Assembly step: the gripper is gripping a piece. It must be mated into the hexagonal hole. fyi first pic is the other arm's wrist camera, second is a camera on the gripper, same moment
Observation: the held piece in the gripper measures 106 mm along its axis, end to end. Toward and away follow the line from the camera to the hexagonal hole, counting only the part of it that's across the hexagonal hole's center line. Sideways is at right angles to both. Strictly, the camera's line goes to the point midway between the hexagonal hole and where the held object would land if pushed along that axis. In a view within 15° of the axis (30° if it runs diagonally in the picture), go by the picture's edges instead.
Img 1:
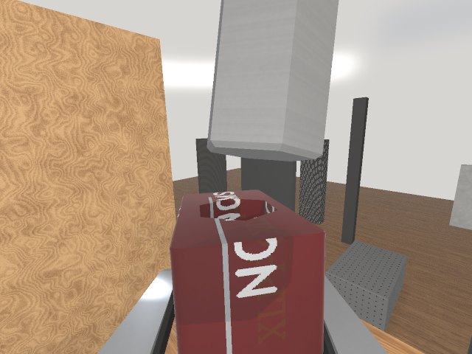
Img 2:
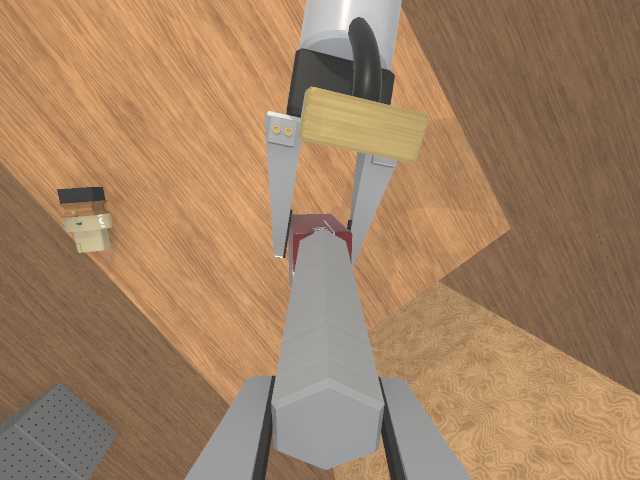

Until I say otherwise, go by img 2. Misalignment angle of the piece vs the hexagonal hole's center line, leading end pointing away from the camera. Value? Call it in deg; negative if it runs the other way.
-1
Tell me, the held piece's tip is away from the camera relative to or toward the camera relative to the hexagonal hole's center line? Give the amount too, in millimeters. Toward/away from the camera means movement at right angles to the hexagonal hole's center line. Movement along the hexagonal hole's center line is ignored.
21.3 mm toward
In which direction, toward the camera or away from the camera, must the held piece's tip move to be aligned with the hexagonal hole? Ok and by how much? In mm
21.3 mm away
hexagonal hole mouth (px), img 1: [236, 207]
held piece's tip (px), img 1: [258, 155]
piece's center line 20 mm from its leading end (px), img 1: [267, 74]
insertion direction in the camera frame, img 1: [0.03, 0.99, 0.13]
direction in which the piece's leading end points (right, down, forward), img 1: [-0.10, 0.99, 0.01]
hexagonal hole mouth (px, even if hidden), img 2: [320, 276]
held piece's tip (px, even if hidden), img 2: [322, 252]
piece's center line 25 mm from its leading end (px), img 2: [323, 272]
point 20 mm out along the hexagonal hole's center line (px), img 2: [326, 289]
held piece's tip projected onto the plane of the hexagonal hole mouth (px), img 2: [317, 243]
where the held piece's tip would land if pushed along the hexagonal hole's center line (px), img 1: [260, 229]
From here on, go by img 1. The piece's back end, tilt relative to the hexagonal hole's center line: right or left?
right
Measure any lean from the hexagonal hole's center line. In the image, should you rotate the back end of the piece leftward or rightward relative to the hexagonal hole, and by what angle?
Leftward, 7°
